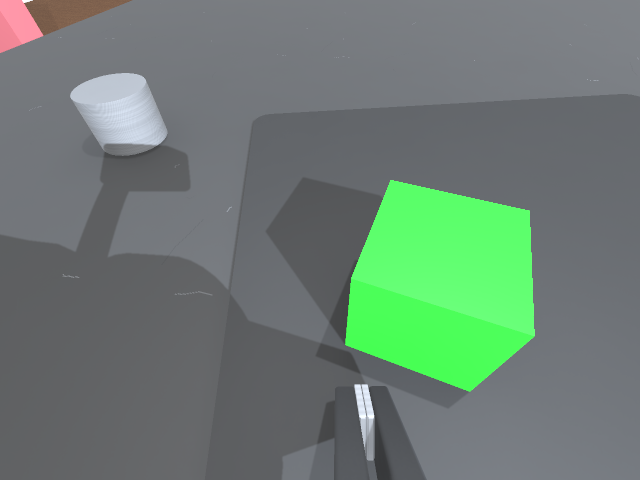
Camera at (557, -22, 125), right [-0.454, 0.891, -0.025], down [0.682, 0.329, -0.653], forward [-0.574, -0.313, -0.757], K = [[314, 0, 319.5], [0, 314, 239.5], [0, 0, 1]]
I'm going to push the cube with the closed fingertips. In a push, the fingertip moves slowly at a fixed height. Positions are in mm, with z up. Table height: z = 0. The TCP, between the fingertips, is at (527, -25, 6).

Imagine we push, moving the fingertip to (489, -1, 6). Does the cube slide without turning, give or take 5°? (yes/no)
no
